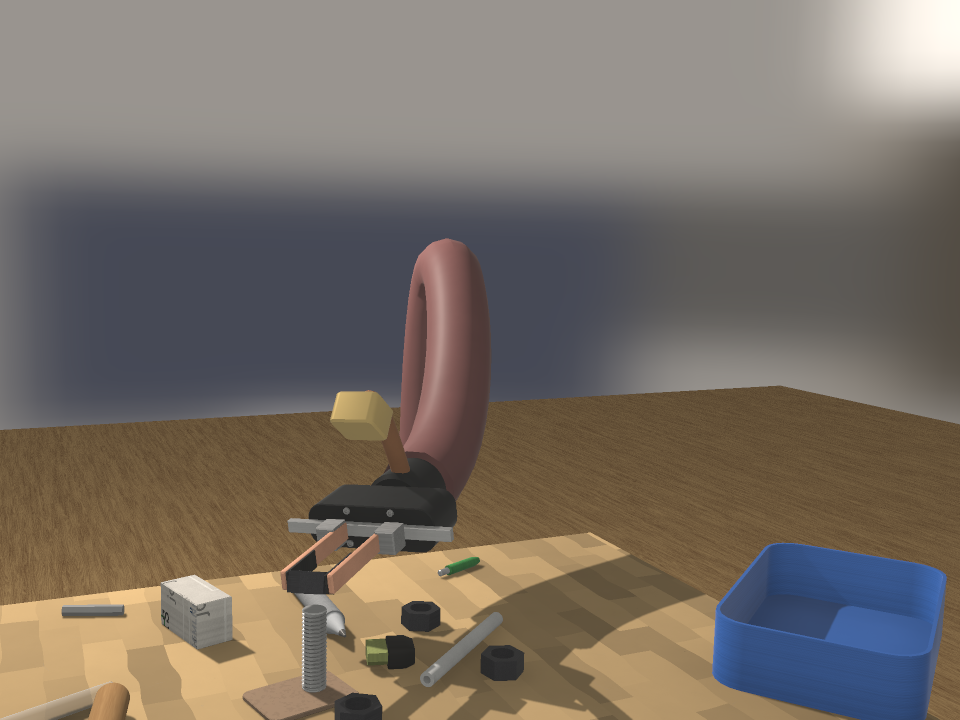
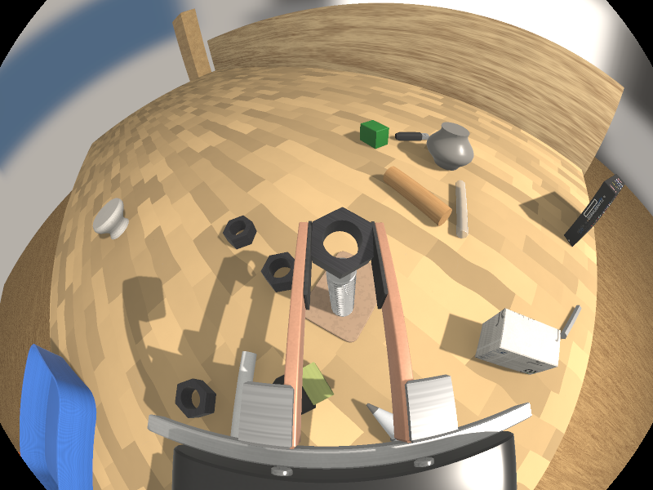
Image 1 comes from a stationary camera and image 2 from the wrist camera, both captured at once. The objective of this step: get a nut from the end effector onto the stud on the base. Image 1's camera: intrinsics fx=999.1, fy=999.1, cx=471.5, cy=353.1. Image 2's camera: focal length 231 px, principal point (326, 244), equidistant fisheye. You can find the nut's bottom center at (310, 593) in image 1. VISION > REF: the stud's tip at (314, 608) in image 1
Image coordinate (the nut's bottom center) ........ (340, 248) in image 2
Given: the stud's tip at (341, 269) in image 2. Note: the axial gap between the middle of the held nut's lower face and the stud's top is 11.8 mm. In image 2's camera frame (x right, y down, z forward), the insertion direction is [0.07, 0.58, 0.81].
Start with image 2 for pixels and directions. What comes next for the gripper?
Tilt the nut's upper end 5° left and 19° away from the camera, pivoting on its bottom. Shift the nut 5.1 mm toward the camera. Then push it straight on.

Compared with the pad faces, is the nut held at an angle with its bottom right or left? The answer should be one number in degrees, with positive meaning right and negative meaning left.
-1
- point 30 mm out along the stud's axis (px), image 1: (314, 563)
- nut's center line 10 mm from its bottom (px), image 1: (312, 577)
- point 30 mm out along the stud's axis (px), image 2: (339, 232)
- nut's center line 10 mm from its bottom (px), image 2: (341, 241)
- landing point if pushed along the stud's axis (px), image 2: (340, 261)
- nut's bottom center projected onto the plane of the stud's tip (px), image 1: (310, 611)
